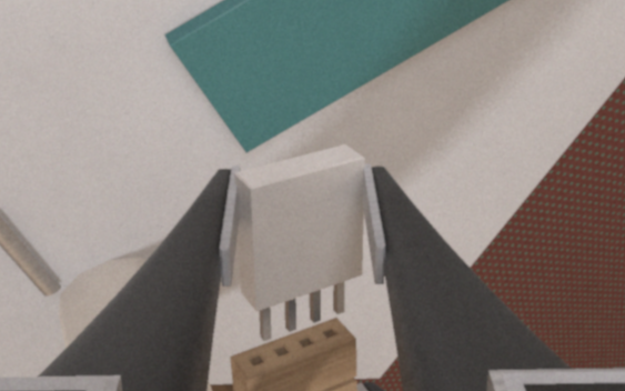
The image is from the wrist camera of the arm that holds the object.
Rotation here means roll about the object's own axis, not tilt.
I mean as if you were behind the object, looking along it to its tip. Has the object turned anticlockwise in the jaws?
yes

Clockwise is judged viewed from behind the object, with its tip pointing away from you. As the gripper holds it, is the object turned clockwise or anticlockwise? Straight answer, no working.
anticlockwise
